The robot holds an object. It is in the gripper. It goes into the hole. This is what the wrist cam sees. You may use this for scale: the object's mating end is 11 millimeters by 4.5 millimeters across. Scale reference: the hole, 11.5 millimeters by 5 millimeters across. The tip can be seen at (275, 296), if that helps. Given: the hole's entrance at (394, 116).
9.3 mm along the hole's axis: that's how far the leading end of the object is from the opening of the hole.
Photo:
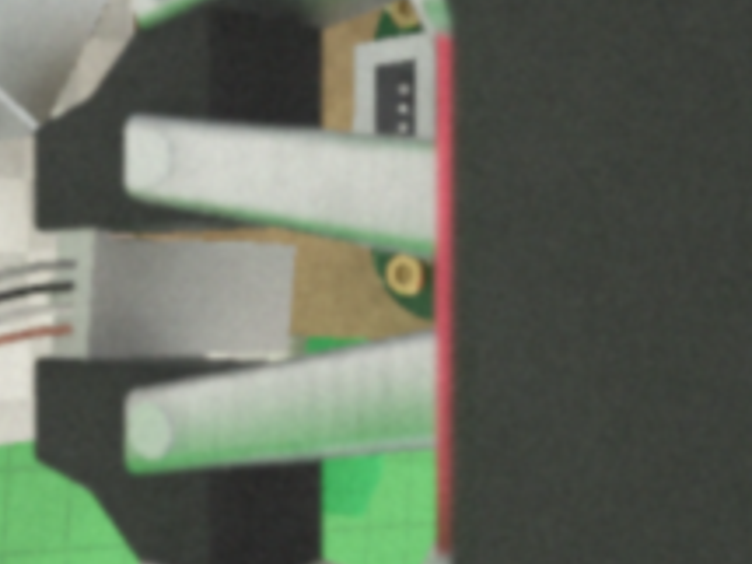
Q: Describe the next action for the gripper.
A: Turn the object 4 degrees counterclockwise, as seen from its rear end. Move the object 19.4 mm up in the image and 5.6 mm closer to the camera. Then guide it straight in.
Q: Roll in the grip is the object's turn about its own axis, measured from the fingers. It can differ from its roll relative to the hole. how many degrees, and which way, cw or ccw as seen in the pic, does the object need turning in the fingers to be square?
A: 5° ccw
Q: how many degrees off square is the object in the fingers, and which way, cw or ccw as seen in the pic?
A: 5° cw
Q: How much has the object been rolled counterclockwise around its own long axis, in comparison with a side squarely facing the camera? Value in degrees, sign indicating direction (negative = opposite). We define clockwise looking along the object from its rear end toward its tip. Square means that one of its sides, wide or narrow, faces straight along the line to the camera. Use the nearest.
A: -5
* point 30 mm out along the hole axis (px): (193, 90)
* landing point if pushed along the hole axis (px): (331, 296)
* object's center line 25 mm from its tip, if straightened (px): (99, 296)
